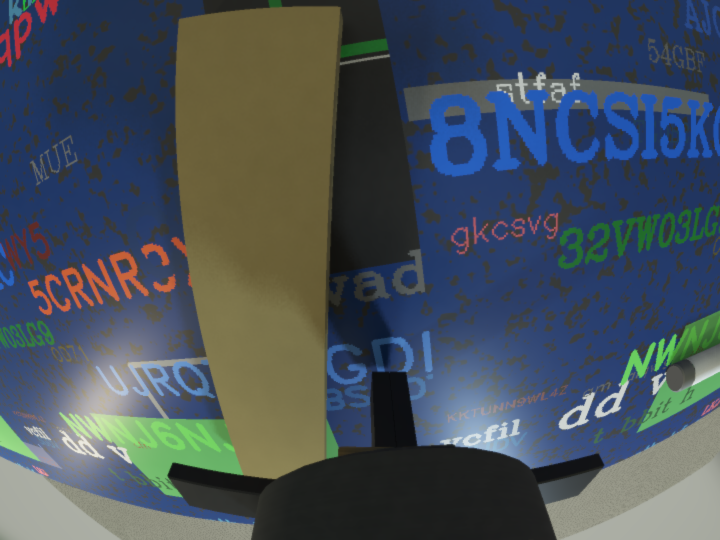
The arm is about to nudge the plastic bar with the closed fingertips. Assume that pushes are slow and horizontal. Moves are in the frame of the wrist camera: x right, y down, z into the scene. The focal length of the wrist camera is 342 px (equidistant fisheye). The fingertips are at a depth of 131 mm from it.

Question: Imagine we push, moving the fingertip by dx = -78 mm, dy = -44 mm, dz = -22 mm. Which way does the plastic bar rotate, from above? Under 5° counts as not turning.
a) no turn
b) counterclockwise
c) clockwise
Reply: a
